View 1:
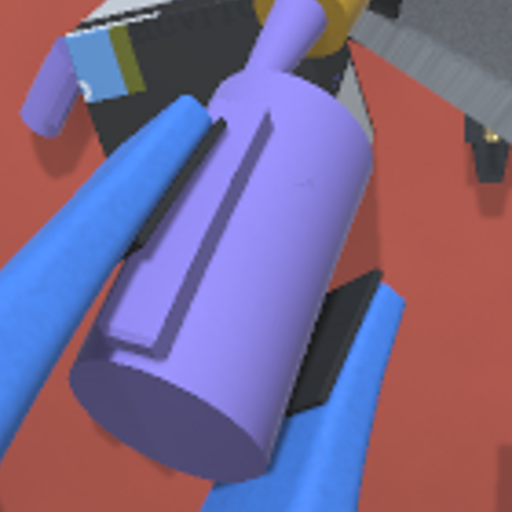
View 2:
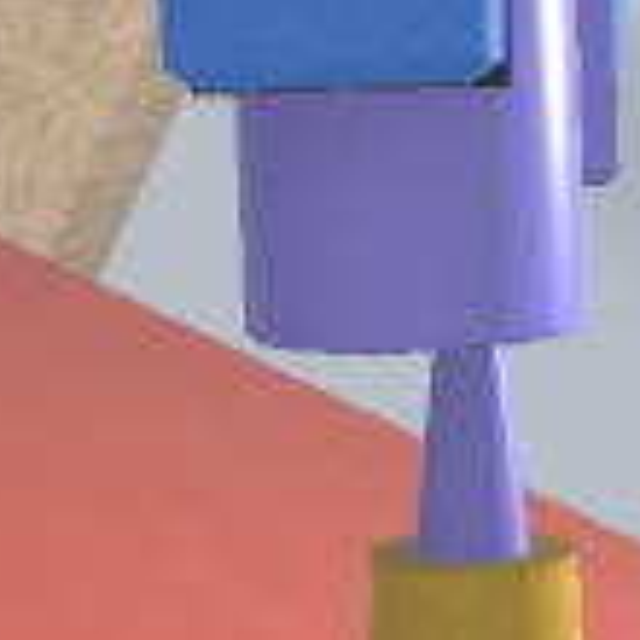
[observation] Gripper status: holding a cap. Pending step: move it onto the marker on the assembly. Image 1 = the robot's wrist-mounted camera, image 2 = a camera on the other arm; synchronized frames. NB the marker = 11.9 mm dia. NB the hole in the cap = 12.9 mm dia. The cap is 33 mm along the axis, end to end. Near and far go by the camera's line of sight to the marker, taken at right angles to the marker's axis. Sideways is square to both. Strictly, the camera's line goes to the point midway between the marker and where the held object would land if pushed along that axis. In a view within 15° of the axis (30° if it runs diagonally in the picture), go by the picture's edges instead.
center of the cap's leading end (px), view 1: (292, 135)
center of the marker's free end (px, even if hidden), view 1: (258, 84)
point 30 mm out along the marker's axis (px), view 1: (122, 336)
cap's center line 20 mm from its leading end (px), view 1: (216, 300)
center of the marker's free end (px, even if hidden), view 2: (468, 335)
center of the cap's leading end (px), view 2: (416, 329)
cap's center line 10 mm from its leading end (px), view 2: (408, 126)
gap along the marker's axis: 0.9 mm
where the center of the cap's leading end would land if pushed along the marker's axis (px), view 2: (416, 348)
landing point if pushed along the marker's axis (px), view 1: (295, 129)
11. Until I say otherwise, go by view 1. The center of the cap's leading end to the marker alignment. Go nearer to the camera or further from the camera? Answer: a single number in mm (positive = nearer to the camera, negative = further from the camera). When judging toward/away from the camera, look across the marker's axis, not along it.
2.6
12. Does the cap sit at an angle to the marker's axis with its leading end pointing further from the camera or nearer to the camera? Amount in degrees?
1 degree nearer
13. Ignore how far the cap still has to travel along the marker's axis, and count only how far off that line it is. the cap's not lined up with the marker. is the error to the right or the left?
to the right
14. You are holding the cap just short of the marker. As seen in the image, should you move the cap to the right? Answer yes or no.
No
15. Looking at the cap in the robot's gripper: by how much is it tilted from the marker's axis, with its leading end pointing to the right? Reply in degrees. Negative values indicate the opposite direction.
-1
